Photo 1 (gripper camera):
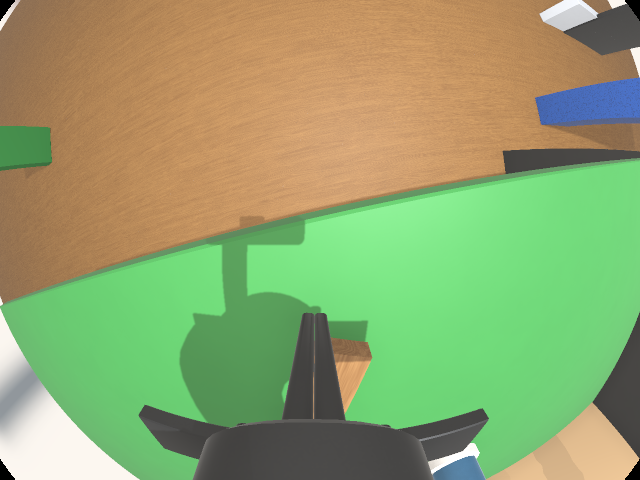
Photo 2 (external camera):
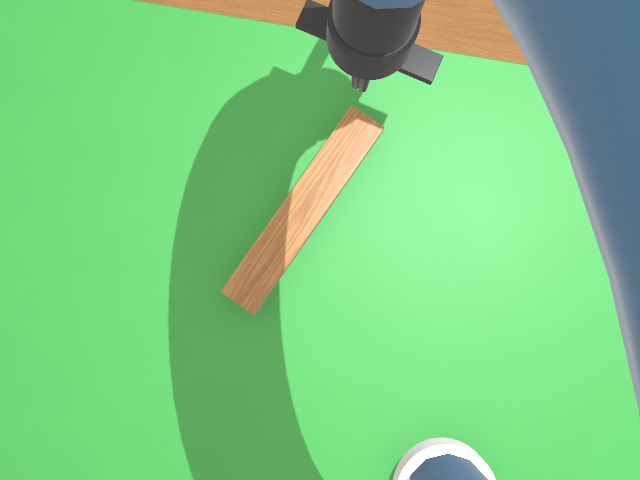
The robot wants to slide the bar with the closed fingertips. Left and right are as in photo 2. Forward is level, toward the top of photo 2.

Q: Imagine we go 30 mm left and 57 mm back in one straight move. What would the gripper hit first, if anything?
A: The bar
